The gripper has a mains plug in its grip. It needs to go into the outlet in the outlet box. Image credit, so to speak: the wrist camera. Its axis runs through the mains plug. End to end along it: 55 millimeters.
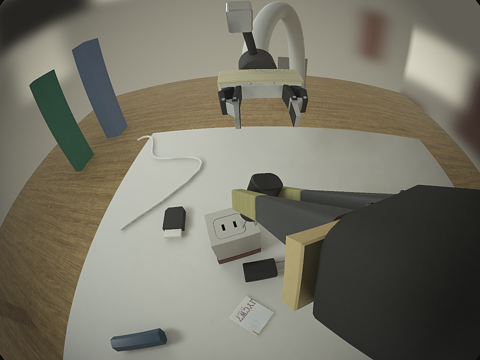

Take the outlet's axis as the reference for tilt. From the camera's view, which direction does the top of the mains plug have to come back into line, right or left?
Left

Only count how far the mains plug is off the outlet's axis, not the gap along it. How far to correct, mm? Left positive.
18.4 mm

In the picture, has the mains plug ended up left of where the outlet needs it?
No

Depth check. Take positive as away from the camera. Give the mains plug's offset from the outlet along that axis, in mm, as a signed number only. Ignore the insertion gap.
-15.2

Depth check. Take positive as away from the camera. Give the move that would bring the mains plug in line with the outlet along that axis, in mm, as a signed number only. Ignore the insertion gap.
+15.2

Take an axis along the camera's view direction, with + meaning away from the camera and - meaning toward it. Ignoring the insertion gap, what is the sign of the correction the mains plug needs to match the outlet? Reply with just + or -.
+

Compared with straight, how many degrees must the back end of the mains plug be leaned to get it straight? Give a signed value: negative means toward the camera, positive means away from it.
-2°

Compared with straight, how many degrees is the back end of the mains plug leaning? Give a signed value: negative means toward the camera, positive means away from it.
+2°
